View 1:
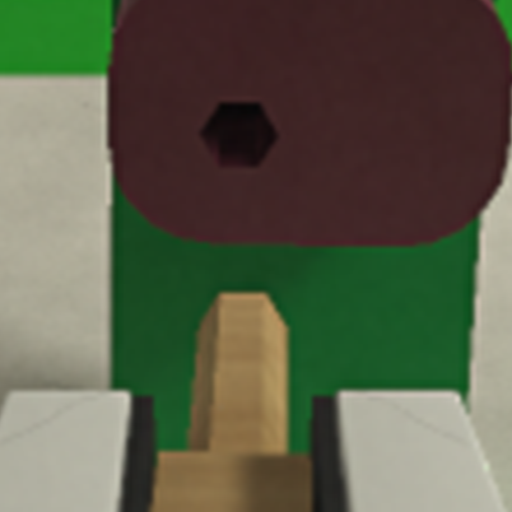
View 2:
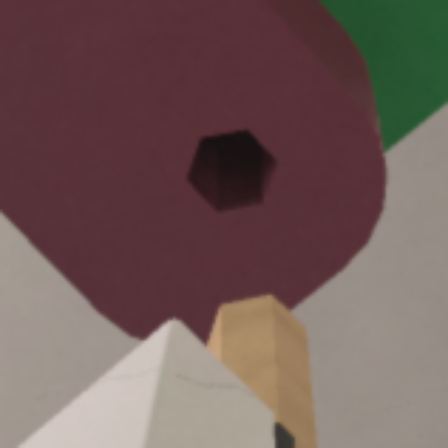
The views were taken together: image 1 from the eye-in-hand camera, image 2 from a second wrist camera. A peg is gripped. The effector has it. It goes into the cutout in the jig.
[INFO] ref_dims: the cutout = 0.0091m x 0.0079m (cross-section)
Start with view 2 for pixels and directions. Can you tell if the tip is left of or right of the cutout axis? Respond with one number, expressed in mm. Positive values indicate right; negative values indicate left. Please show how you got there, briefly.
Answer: Tip at (255, 336), cutout at (232, 171)
Gap along the axis ≈ 38.3 mm
Pushed straight in, it lands at (254, 149)
Its miss has a component of 22.4 px right
Scale that way ≈ 10.39 px/mm
Offset = 22.4 / 10.39 = 2.2 mm
So: +2.2

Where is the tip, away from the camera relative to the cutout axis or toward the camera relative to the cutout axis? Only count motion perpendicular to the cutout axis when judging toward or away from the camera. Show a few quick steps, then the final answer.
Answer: View 2: tip at (255, 336), cutout at (232, 171)
View 1: tip at (242, 324), cutout at (238, 134)
Let g be the gap along the axis, d the offset away from view 2's camera, and s the offset to the right in view 2
s ≈ 2.2 mm
In view 2 it looks 12.5 mm out along the axis: 0.38 g + 0.92 d - 0.01 s = 12.5
In view 1 it looks 17.2 mm out along the axis: 0.37 g - 0.64 d + 0.67 s = 17.2
Solving: g = 38.5 mm, d = -2.3 mm
So: Toward
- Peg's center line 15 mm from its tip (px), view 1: (239, 412)
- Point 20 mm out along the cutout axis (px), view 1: (239, 208)
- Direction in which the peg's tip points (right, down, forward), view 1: [0.03, -0.26, 0.96]
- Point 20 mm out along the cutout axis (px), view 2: (229, 260)
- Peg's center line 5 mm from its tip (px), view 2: (257, 369)
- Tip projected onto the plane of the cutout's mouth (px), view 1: (240, 160)
